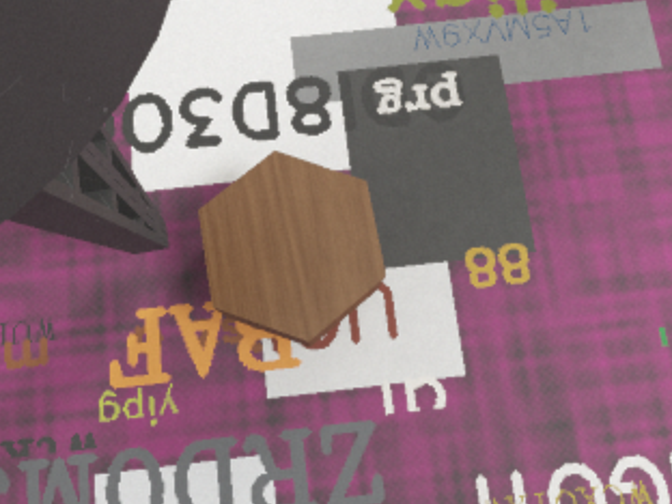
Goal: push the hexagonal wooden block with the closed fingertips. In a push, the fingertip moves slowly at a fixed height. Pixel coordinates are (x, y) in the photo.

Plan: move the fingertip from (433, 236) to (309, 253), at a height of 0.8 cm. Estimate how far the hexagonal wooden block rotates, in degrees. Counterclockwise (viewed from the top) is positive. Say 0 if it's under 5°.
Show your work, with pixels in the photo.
In the photo, it goes mostly left.
The center of mass is at (293, 252).
The push's line passes through the center of mass.
Pushing left, through the center of mass, slides it with almost no turn.
Answer: 0
